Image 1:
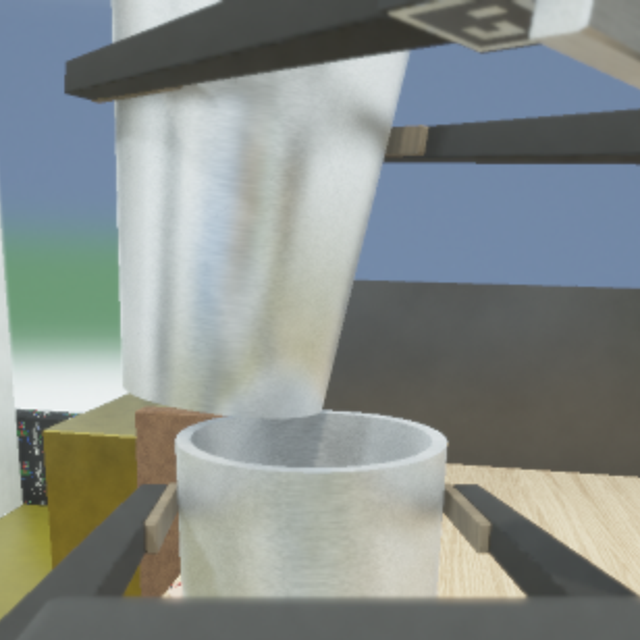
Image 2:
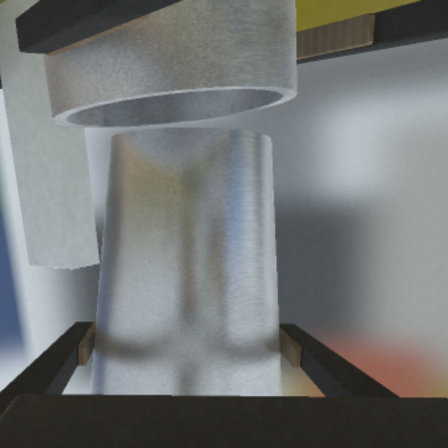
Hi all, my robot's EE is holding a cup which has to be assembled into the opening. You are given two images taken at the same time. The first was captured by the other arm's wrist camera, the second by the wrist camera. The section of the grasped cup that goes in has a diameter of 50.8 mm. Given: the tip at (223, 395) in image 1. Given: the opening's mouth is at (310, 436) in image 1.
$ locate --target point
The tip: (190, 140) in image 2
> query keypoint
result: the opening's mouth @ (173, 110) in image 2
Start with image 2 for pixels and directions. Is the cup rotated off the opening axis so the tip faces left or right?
right

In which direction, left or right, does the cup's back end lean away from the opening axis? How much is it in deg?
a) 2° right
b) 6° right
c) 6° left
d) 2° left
c

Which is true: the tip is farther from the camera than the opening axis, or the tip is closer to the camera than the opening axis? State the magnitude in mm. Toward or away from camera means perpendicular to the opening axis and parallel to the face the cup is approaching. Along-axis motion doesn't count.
farther, 29 mm

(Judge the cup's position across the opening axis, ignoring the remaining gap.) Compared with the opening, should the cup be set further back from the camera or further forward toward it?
Further forward

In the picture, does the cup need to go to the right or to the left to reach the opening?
It needs to go to the left.

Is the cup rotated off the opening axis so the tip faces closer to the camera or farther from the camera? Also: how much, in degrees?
farther, 4°
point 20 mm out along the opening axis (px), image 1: (311, 349)
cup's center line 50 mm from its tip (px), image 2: (187, 295)
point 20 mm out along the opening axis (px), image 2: (180, 189)
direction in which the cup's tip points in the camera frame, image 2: [0.01, -0.98, -0.21]
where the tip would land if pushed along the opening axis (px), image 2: (188, 120)
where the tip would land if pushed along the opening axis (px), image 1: (224, 418)
